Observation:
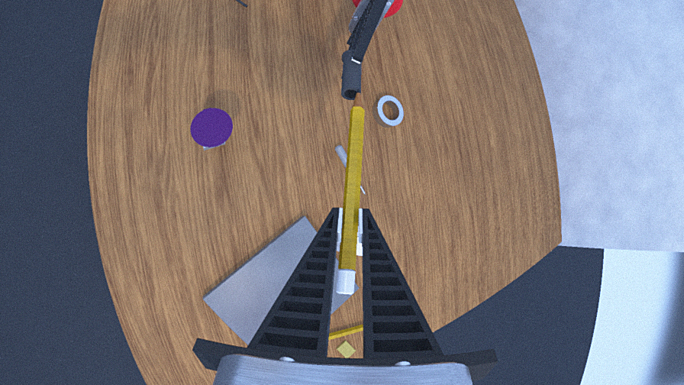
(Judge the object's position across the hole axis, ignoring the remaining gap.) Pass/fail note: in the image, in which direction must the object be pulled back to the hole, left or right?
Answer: Left
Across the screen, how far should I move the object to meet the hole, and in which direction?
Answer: 5.5 mm to the left
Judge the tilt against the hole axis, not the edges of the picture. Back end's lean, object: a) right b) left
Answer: b
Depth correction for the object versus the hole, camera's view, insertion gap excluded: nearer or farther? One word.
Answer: farther
